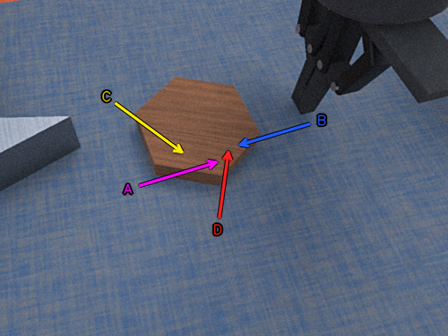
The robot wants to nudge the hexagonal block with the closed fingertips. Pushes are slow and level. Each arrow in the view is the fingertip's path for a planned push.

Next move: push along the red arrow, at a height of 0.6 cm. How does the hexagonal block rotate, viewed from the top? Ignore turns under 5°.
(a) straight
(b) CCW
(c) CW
b
